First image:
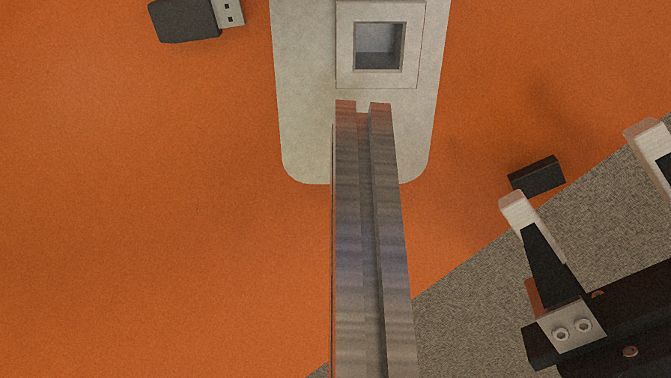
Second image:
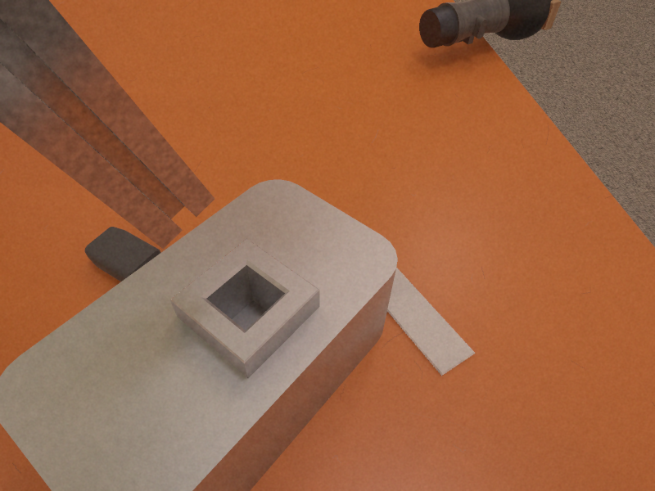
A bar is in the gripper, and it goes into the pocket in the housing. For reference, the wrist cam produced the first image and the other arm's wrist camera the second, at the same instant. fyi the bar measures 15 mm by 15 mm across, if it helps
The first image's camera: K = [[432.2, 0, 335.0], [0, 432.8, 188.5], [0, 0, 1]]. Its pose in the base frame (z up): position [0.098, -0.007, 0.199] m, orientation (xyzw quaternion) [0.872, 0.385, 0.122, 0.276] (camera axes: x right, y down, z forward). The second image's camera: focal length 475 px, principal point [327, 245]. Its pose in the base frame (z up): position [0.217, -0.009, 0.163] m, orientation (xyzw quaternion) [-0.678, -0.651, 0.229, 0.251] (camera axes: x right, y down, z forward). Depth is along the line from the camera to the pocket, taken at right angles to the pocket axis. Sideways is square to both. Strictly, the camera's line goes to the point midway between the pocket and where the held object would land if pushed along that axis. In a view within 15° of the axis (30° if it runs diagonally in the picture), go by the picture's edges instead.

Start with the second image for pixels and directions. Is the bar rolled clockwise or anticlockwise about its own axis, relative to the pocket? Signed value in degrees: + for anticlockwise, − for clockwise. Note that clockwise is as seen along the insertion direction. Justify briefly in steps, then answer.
Across its tip, its midline runs from [143, 228] to [194, 180]
Matched to the pocket, that would run from [145, 230] to [192, 178]
So it's rolled about 6° clockwise
Answer: -6
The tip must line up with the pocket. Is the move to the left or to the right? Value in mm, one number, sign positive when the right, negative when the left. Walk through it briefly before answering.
Tip at [169, 204], pocket at [245, 293]
Gap along the axis ≈ 37.2 mm
Pushed straight in, it lands at [201, 299]
Its miss has a component of 43.8 px to the left
Scale that way ≈ 3.7 px/mm
Offset = 43.8 / 3.7 = 11.8 mm
Answer: 11.8
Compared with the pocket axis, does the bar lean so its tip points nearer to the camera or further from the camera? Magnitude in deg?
further, 10 degrees
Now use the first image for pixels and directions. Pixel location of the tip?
[359, 120]
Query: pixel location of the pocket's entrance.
[378, 48]
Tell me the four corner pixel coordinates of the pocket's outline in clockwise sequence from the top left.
[356, 24], [403, 24], [399, 70], [355, 70]
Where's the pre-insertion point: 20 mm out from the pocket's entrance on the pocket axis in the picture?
[383, 68]
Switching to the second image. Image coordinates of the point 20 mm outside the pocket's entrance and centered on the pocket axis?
[236, 248]
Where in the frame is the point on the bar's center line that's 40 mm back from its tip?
[28, 68]
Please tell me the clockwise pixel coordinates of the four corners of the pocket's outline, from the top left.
[205, 296], [246, 262], [284, 291], [244, 328]
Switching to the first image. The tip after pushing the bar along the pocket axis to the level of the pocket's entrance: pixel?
[354, 73]
